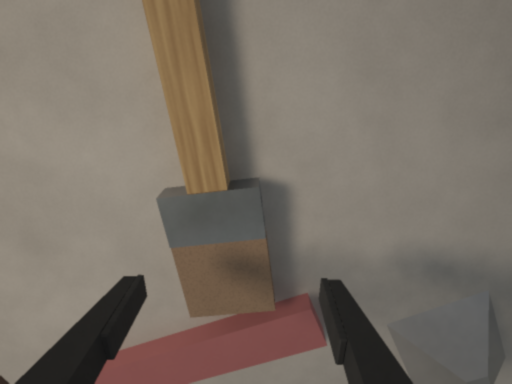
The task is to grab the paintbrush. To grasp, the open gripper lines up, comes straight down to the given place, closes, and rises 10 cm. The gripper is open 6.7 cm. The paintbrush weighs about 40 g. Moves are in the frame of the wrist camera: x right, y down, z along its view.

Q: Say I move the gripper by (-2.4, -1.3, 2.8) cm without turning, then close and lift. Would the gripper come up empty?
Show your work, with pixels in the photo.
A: Open fingertips: (119, 240) and (256, 242)
Their height above the table: 1.0 cm
Way in: a finger hits the paintbrush at (260, 237).
Answer: Yes.
